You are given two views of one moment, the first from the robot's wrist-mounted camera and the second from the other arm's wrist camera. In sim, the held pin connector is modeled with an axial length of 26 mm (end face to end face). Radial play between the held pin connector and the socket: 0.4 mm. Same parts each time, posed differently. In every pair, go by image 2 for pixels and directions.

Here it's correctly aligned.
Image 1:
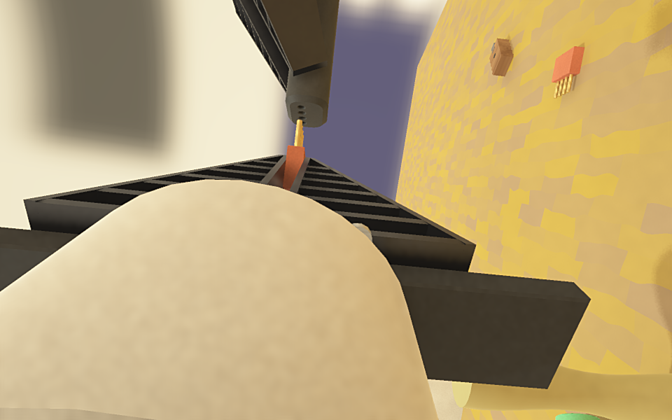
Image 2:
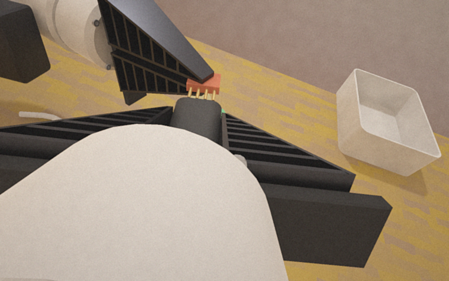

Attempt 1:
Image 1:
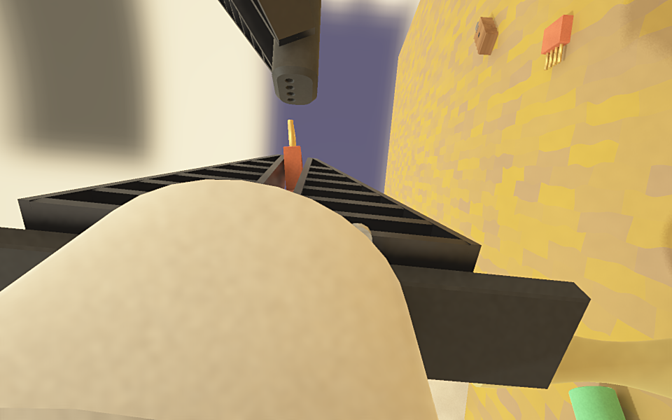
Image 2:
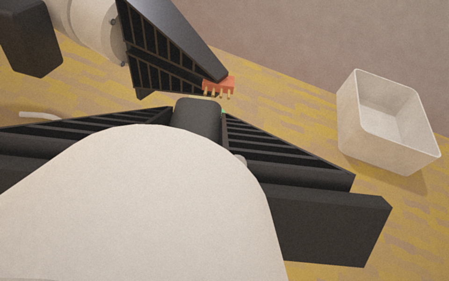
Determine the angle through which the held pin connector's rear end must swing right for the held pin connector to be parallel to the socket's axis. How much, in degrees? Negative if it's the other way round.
-1

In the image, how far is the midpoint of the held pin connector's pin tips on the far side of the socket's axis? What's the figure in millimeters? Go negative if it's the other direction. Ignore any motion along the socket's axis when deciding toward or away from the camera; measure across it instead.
0.0

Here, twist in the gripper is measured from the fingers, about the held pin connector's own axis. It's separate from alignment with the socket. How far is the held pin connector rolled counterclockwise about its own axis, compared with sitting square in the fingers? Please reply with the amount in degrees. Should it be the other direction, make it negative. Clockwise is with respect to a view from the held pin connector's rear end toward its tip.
0

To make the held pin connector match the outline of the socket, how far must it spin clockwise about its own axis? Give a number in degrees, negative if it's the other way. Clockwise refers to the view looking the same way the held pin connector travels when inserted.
1

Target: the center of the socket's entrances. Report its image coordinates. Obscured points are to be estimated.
(199, 104)

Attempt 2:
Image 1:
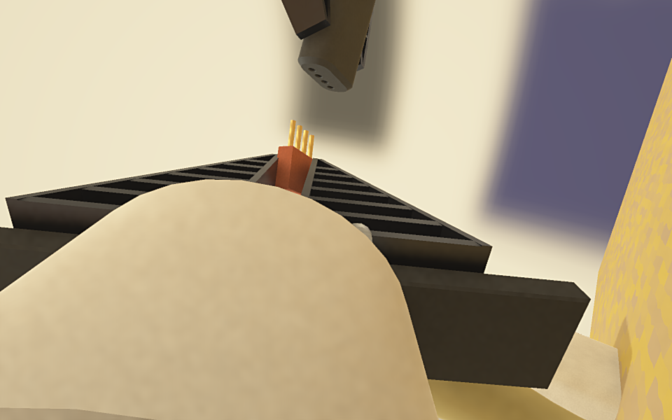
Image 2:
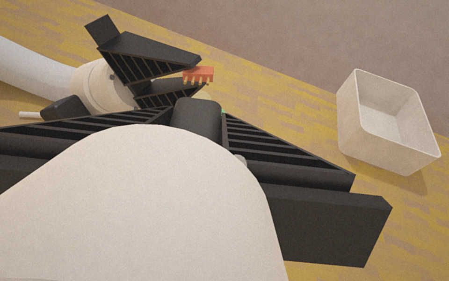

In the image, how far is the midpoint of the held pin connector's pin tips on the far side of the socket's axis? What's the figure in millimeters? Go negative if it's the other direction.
2.1

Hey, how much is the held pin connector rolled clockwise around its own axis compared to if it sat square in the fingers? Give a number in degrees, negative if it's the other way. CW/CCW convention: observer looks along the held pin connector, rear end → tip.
-27

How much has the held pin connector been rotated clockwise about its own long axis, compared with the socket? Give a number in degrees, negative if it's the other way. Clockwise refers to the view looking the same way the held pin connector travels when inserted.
4

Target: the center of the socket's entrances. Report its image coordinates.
(199, 104)

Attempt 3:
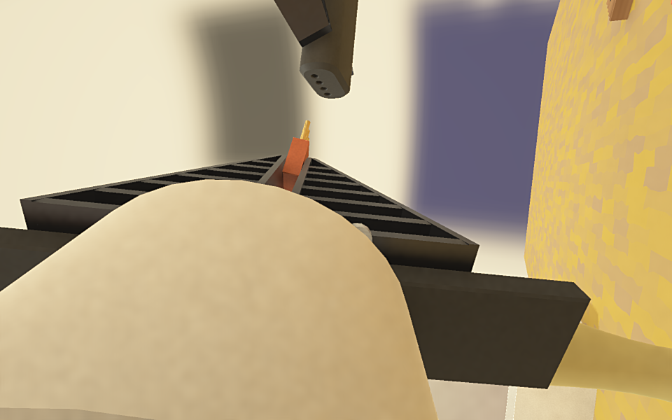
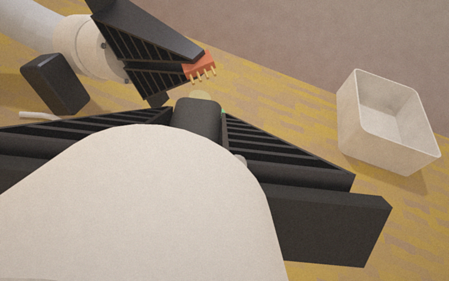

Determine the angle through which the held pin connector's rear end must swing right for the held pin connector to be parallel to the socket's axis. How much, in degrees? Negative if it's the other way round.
20

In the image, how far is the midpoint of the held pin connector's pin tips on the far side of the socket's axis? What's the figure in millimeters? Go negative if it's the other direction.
-4.1

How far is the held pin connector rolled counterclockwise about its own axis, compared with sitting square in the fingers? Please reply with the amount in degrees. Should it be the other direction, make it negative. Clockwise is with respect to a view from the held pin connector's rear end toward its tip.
-1

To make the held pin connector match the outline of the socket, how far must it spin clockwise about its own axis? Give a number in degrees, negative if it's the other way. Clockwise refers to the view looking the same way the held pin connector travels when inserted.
-21

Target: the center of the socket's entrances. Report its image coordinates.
(199, 104)
